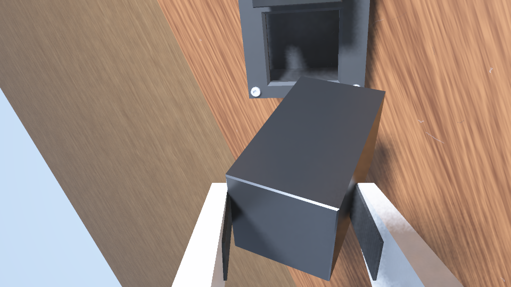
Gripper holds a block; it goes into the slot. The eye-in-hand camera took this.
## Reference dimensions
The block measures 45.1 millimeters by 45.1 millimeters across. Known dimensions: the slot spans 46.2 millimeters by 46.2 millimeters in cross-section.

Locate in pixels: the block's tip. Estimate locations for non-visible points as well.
(338, 118)
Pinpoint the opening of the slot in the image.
(302, 49)
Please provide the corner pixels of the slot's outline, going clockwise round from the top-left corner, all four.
(264, 15), (339, 10), (338, 81), (270, 83)
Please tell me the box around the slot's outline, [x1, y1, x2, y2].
[264, 10, 339, 83]
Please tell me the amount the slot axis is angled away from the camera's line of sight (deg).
18
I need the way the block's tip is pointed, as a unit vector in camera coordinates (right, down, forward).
[0.43, -0.58, 0.69]
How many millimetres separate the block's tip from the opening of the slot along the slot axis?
50 mm
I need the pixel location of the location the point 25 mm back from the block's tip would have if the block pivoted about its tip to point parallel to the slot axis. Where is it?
(339, 141)
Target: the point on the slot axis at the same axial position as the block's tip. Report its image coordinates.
(298, 78)
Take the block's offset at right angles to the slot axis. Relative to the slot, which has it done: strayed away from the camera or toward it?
away
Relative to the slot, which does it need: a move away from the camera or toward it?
toward
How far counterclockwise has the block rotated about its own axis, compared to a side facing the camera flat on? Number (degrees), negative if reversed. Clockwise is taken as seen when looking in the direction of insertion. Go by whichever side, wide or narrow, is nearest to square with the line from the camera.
17
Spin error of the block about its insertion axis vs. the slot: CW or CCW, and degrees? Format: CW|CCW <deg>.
CW 5
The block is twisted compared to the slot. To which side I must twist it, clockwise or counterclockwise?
Counterclockwise
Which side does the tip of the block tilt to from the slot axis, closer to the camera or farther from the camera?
closer
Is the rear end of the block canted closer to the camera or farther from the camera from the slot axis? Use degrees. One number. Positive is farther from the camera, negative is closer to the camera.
6
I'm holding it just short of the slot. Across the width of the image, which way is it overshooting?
To the right.
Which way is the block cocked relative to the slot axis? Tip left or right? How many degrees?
17 deg right
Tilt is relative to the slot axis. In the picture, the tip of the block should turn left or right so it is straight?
left
